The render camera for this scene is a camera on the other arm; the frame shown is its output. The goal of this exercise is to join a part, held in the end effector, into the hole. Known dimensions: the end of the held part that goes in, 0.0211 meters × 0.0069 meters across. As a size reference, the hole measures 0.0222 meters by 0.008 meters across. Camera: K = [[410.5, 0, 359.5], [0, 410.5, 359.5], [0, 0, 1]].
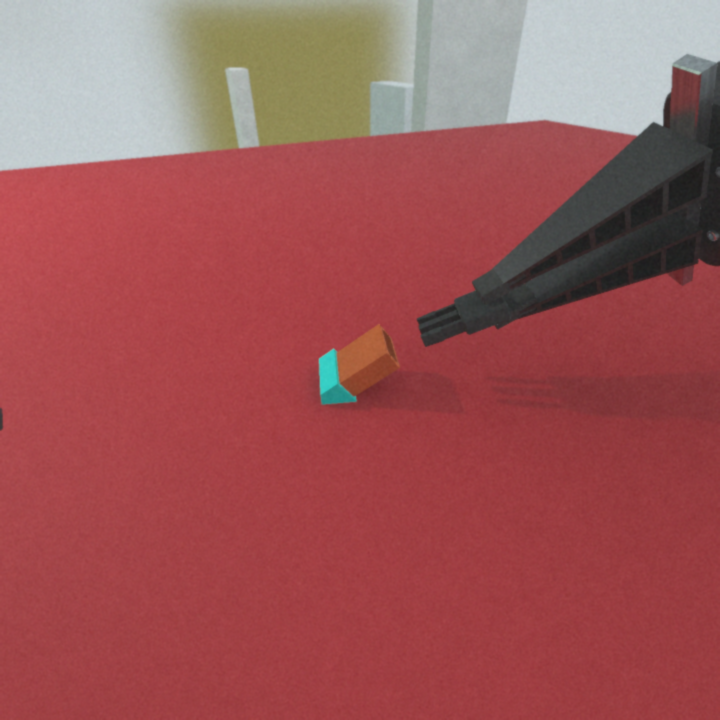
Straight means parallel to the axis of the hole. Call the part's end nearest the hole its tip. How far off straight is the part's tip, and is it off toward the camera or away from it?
3°, toward the camera
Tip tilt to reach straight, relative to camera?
3° away from the camera.
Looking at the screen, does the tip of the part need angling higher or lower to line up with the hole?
Lower
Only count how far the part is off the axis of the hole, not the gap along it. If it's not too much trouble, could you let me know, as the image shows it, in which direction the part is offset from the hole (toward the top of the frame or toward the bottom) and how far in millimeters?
Toward the bottom of the frame, 3.5 mm
